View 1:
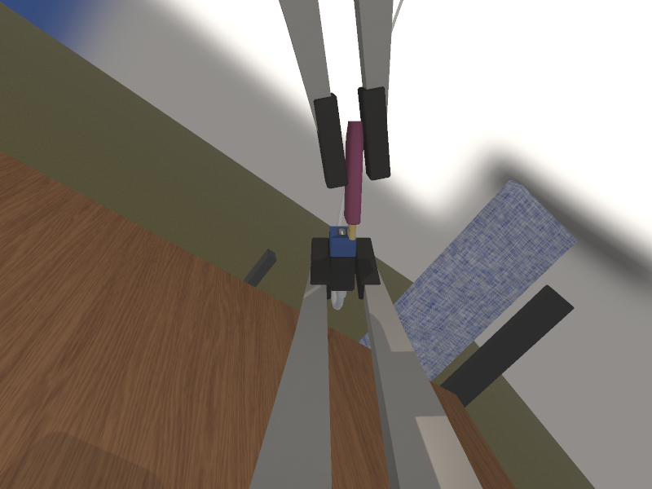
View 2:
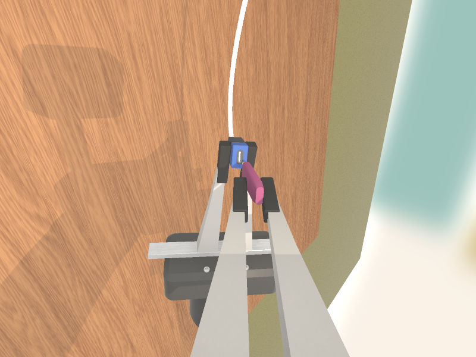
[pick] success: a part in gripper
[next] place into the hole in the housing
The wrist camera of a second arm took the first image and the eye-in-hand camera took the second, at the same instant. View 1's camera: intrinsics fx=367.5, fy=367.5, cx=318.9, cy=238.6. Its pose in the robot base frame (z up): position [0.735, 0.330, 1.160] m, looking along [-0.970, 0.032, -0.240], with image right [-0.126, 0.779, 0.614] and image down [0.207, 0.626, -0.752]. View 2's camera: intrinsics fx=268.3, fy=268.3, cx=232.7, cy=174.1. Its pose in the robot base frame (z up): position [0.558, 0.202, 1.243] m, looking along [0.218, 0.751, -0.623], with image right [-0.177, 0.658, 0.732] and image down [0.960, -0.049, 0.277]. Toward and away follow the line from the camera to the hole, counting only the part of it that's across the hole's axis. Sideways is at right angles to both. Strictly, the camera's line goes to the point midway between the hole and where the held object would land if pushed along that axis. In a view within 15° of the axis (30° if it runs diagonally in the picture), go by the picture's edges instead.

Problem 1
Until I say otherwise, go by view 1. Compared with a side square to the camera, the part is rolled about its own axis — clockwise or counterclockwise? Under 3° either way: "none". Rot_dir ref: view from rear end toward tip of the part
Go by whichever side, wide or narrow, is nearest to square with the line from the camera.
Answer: counterclockwise
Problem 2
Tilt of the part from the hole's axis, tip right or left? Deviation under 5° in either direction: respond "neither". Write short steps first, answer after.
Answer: Tip at (351, 236)
30 mm back along its center line: (353, 160)
If it were straight, that would be at (353, 160)
The difference has a component of 0.0 px right
At about 2.72 px/mm, that's 0.0 / 2.72 = 0.0 mm
Its rear end leans asin(0.0 / 30) = 0° that way
Answer: neither
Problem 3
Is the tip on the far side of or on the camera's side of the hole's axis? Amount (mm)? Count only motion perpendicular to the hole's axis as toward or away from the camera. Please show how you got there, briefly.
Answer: View 1: tip at (351, 236), hole at (342, 231)
View 2: tip at (243, 167), hole at (239, 157)
Let g be the gap along the axis, d the offset away from view 1's camera, and s the offset to the right in view 1
s ≈ 3.7 mm
In view 1 it looks -2.0 mm out along the axis: 0.95 g + 0.32 d = -2.0
In view 2 it looks 7.2 mm out along the axis: 0.36 g - 0.74 d + 0.57 s = 7.2
Solving: g = 0.2 mm, d = -6.8 mm
Answer: camera's side, 6.8 mm
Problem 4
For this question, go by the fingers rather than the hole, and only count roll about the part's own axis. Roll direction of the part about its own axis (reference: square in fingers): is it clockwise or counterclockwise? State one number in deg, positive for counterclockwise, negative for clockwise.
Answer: -2
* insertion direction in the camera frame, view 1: [0.00, 0.94, 0.34]
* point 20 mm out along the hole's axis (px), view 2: (245, 167)
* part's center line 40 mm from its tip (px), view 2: (257, 192)
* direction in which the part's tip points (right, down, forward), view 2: [-0.16, -0.37, 0.91]
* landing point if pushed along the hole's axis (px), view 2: (243, 167)
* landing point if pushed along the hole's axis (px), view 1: (351, 237)
